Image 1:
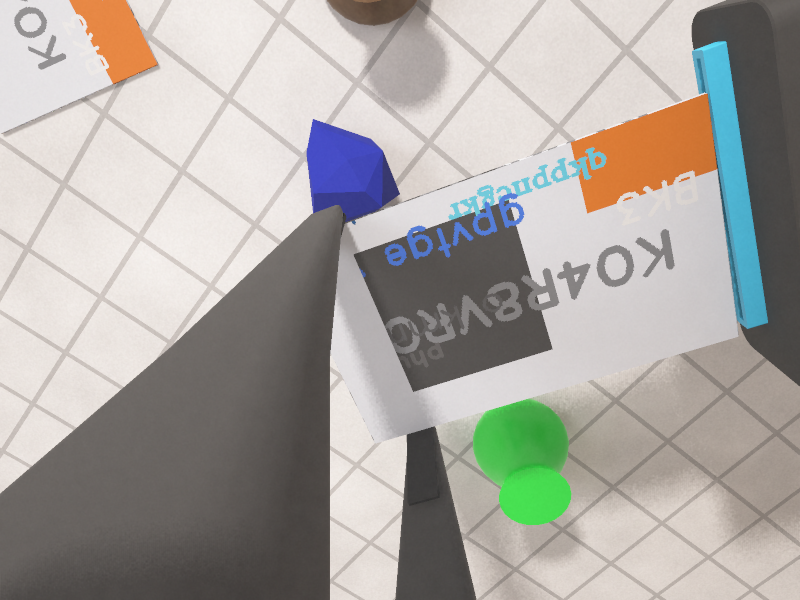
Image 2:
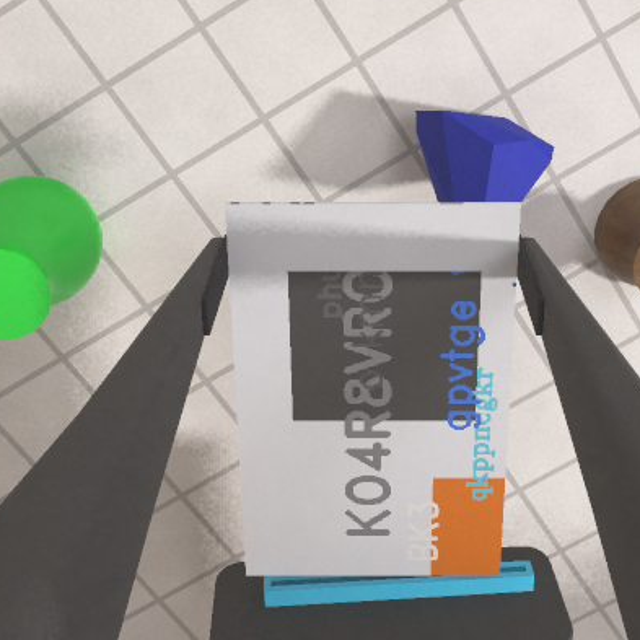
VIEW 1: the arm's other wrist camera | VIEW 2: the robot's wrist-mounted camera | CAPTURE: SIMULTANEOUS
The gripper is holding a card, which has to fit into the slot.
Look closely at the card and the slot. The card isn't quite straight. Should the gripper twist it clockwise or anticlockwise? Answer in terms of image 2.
anticlockwise
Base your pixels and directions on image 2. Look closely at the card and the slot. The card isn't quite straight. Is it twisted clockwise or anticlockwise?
clockwise
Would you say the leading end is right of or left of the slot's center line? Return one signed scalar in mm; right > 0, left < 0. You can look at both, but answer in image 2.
-5.7
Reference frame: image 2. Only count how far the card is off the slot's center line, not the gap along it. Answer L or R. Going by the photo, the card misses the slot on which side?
L
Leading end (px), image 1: [724, 225]
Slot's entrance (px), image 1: [721, 199]
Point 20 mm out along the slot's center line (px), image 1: [620, 233]
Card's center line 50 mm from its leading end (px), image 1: [485, 303]
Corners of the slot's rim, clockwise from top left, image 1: [697, 63], [701, 63], [743, 317], [739, 314]
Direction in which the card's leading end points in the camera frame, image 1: [0.94, -0.31, -0.15]
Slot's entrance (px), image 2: [399, 575]
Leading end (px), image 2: [372, 574]
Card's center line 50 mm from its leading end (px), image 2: [372, 372]
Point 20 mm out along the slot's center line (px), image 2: [400, 499]
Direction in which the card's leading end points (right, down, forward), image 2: [0.00, 0.94, 0.33]
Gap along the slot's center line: 0.2 mm
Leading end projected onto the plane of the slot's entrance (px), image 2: [372, 575]
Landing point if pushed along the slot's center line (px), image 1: [724, 225]
